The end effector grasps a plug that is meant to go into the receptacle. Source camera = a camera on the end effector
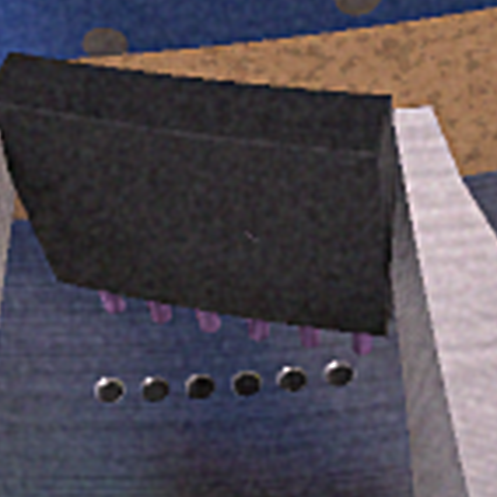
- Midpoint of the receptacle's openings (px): (223, 385)
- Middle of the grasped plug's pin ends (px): (234, 328)
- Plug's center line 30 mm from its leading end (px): (186, 142)
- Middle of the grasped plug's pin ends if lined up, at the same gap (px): (204, 314)
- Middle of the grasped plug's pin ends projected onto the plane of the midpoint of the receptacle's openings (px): (251, 398)
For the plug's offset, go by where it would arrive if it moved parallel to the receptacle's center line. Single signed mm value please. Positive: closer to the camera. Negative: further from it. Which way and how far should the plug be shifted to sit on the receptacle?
-2.7
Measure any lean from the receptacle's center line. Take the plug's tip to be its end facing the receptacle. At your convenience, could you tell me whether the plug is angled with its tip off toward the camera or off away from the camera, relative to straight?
Away
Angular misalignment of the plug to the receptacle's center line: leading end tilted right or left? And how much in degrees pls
Right, 1°
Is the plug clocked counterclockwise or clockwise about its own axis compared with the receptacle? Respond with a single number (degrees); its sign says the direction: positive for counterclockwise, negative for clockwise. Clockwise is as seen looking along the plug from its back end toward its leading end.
-17
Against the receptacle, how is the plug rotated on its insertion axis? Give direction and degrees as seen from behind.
Clockwise 17°
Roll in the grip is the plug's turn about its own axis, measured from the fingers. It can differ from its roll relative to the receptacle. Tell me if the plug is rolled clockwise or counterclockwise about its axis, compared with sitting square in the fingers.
Clockwise
